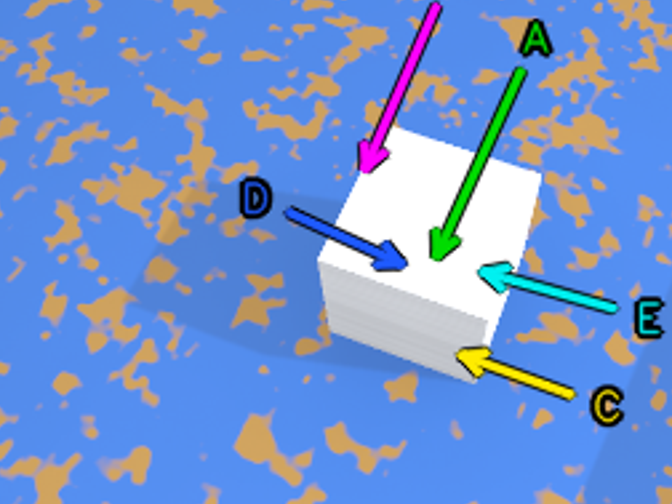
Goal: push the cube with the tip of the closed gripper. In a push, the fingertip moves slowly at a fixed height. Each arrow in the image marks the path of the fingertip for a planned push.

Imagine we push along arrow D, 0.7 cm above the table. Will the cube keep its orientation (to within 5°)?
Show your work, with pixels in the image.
The push goes from (289, 212) to (400, 263).
In the image, it goes mostly right.
The center of mass is at (431, 256). Projected to the push's height, it's at (429, 277).
The push's line passes through the center of mass.
Pushing right, through the center of mass, slides it with almost no turn.
Answer: Yes.
